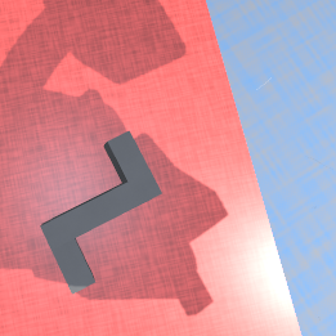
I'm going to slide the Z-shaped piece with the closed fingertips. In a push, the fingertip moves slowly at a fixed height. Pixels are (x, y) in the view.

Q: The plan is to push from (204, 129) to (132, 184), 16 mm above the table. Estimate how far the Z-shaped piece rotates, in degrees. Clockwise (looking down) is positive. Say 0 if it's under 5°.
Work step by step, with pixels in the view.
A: In the view, it goes mostly left.
The center of mass is at (99, 209).
The push's line passes through the center of mass.
Pushing left, through the center of mass, slides it with almost no turn.
Answer: 0
